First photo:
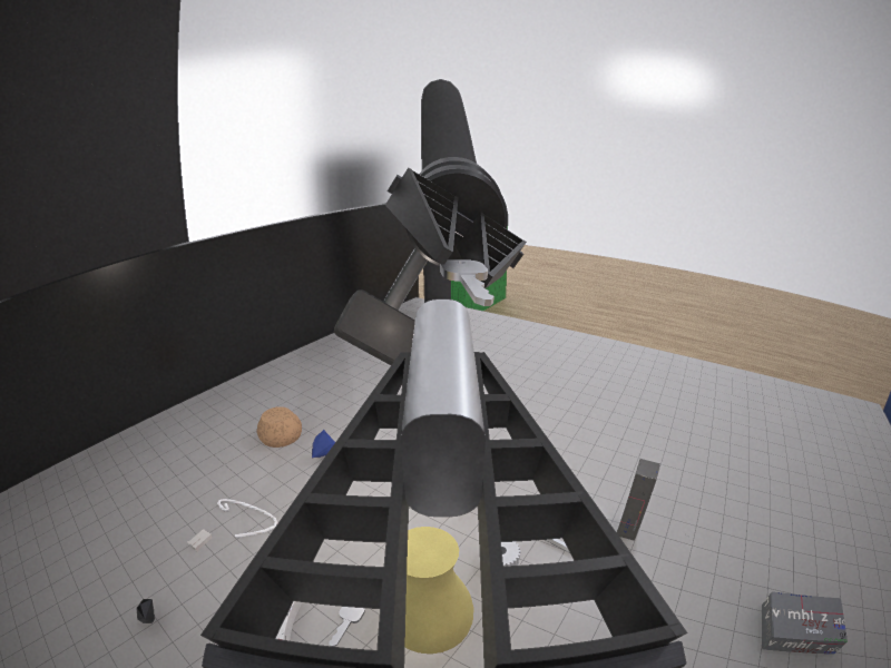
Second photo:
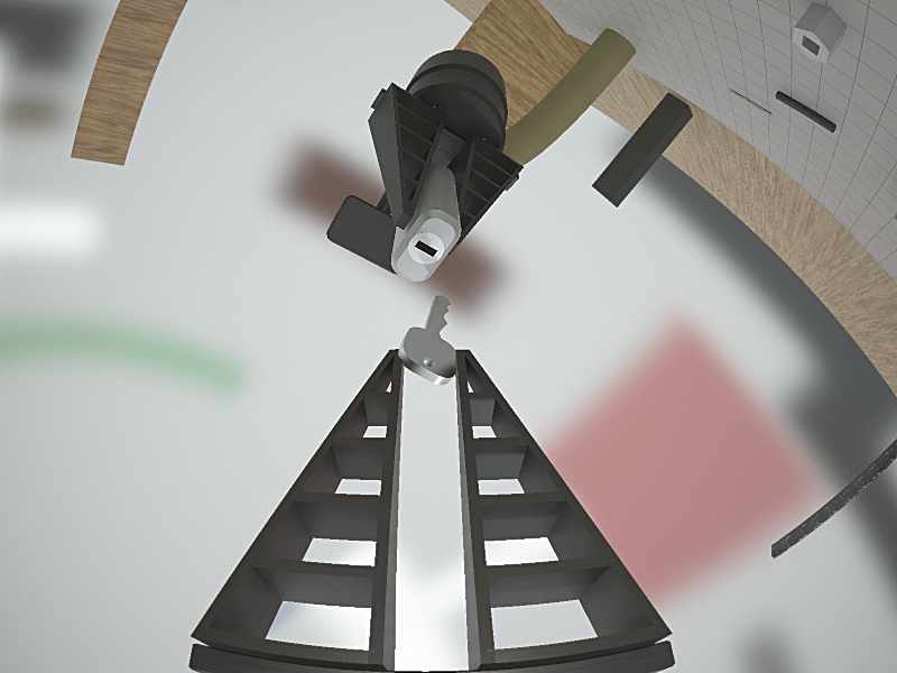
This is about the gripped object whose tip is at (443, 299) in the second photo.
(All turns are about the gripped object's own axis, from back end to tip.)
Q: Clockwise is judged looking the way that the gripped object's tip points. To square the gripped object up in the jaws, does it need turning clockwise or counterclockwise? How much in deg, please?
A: Counterclockwise, 29.4°
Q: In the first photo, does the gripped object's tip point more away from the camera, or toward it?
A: Toward
